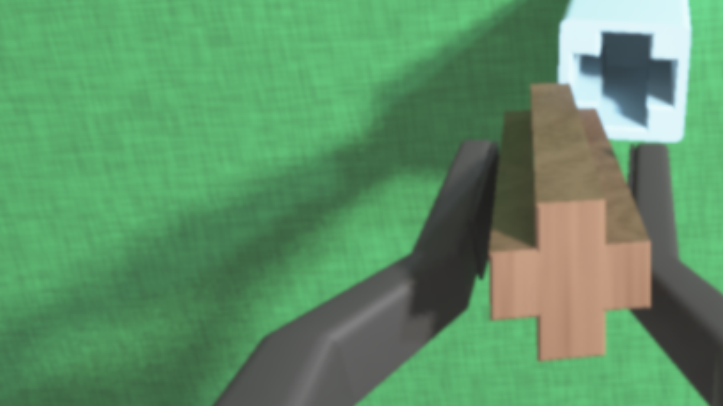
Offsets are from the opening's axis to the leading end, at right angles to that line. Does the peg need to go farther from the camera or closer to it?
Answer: Closer to the camera, by 14 mm.
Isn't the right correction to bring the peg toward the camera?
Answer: Yes
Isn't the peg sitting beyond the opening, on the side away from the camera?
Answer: Yes
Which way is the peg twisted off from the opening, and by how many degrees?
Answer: Counterclockwise, 2°
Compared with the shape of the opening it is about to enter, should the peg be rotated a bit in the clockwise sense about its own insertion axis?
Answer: Yes
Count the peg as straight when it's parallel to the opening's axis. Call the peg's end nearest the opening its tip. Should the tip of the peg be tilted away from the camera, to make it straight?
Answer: No
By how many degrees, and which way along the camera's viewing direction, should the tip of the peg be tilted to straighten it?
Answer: 15° toward the camera
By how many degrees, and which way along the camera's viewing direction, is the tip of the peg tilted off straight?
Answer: 15° away from the camera
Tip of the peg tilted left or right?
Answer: Left
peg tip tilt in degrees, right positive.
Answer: -7
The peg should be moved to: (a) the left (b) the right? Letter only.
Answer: b
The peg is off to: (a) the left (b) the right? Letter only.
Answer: a
